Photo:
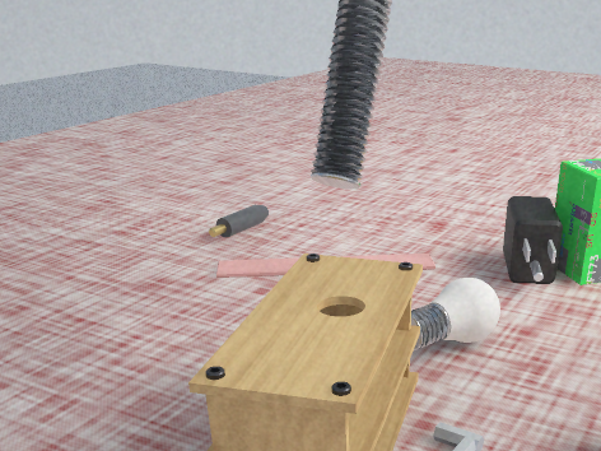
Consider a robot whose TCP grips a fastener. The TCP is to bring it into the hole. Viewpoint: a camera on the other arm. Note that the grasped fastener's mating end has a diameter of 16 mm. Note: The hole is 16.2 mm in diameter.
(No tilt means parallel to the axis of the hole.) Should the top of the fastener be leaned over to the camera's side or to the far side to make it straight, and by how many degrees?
To the camera's side, 25.4 degrees.
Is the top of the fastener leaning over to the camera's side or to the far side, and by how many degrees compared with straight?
To the far side, 25.4 degrees.
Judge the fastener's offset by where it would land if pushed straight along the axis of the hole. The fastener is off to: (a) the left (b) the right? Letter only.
a
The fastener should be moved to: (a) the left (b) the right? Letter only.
b
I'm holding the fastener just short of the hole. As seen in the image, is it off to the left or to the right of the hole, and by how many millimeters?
To the left, 0.8 mm
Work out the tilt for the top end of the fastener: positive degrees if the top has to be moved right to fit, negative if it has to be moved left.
-11.1°
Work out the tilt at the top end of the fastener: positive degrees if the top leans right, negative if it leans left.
+11.1°
